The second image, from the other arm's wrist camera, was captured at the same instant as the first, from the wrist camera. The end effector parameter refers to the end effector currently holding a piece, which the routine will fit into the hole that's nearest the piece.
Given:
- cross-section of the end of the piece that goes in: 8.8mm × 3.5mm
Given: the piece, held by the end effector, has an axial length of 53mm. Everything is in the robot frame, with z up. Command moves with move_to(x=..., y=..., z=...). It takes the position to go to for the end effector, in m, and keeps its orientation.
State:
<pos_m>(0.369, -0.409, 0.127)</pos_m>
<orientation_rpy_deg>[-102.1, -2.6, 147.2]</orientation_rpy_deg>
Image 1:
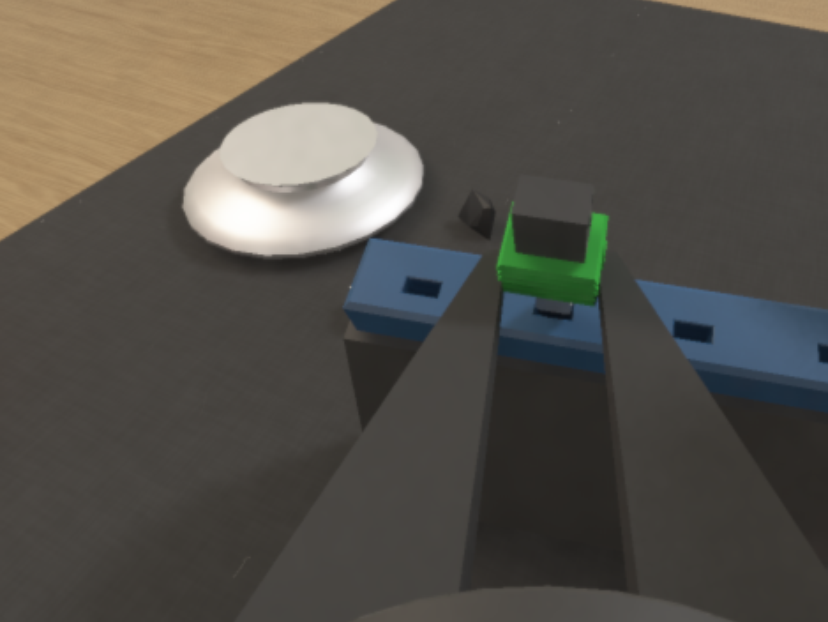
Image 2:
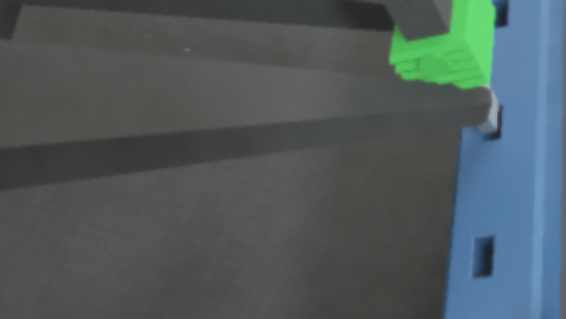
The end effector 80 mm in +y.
move_to(x=0.369, y=-0.329, z=0.127)
